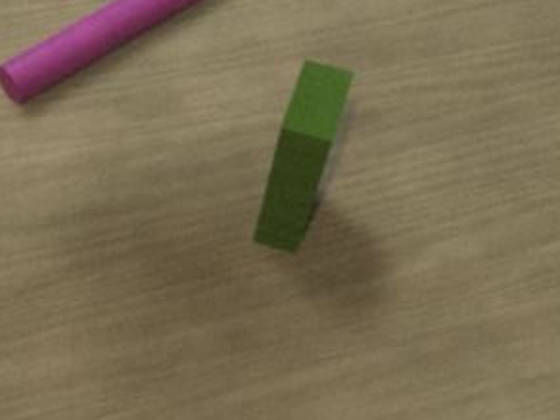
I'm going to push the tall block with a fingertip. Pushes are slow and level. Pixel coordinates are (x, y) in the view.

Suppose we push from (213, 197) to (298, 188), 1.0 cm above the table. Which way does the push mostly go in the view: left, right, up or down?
right

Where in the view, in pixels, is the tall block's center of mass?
(300, 162)

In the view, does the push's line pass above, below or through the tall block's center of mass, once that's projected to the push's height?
Above it

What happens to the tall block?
It slides, and turns clockwise by about 45° (seen from above).
